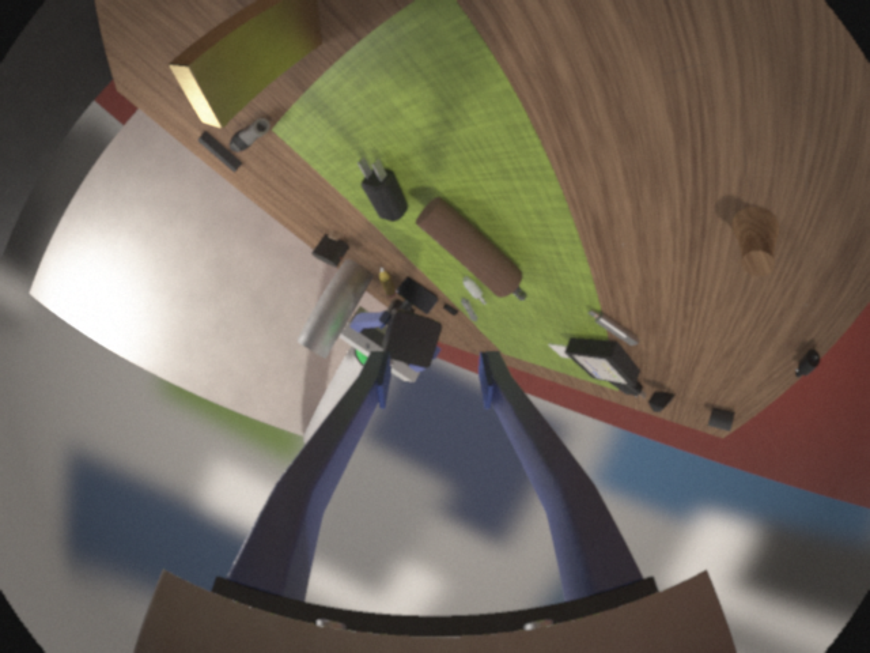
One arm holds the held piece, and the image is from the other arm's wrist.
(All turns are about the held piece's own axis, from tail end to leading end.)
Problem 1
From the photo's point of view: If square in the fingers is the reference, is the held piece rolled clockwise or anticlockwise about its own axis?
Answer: anticlockwise
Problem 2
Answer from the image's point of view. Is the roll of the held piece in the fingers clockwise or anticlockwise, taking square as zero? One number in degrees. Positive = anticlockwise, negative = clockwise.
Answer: 19
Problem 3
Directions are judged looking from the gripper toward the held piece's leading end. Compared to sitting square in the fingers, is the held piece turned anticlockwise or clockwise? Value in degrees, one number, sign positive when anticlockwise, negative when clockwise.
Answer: -19
